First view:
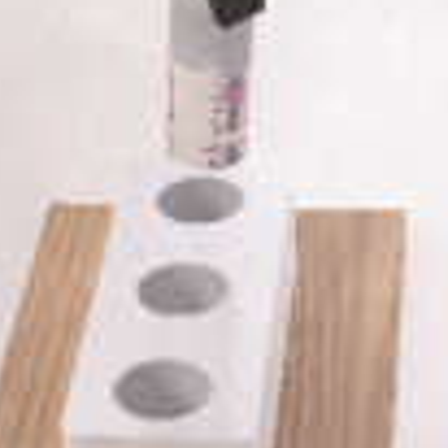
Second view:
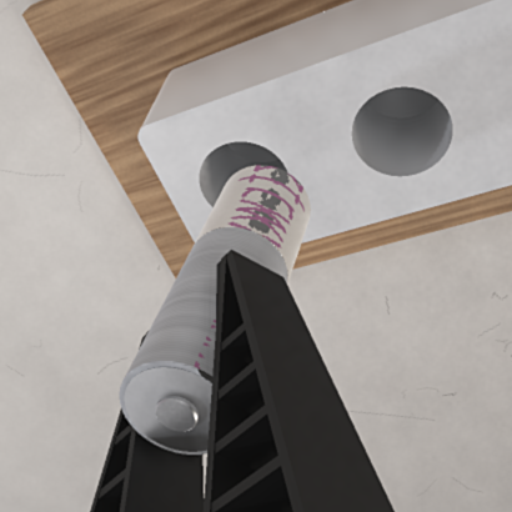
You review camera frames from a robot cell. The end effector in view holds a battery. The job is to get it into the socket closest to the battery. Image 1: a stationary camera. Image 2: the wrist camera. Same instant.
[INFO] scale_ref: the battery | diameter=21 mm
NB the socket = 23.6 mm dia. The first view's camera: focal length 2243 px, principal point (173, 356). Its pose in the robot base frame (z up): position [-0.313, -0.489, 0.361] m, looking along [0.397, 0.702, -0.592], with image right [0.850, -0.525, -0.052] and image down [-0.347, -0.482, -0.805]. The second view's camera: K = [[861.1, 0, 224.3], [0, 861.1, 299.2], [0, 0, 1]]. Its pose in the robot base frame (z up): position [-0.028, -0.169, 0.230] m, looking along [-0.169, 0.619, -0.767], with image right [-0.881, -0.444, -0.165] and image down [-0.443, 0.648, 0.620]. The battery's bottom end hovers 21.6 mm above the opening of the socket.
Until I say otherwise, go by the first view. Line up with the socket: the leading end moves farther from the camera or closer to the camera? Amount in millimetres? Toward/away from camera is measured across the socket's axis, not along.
farther, 11 mm
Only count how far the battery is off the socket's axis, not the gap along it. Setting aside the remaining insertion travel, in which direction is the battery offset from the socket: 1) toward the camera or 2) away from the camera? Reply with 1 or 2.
1
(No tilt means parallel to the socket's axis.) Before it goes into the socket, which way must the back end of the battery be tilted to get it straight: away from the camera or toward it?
The back end must be tilted 2.8° toward the camera.
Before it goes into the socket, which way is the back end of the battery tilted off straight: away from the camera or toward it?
The back end is tilted 2.8° away from the camera.
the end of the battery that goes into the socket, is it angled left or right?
left
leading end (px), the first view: (205, 151)
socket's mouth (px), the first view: (200, 200)
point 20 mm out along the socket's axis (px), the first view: (196, 135)
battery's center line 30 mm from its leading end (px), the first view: (210, 44)
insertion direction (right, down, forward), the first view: [0.05, 0.80, 0.59]
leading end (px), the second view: (265, 205)
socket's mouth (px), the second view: (244, 182)
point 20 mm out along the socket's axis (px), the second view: (231, 226)
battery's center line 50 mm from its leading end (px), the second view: (209, 338)
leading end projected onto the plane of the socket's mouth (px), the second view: (277, 159)
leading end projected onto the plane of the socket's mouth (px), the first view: (209, 222)
